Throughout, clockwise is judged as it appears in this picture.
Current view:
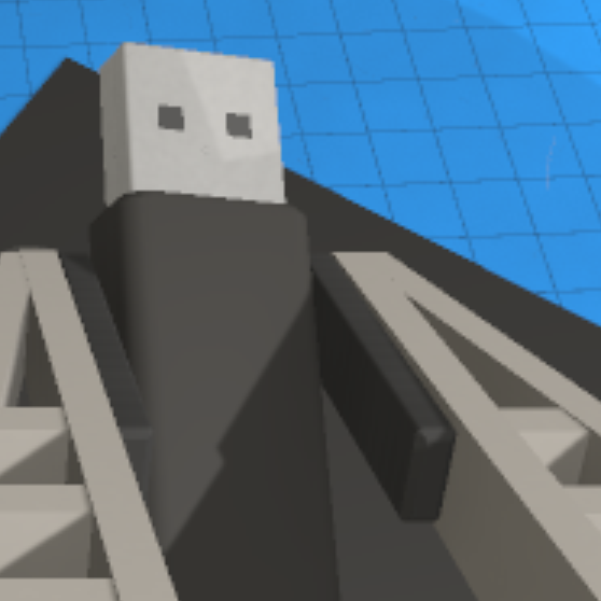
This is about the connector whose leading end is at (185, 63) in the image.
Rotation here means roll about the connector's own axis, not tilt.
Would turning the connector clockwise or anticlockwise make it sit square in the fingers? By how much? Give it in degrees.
14° anticlockwise
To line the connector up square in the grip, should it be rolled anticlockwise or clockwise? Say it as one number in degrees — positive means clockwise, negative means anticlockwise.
-14
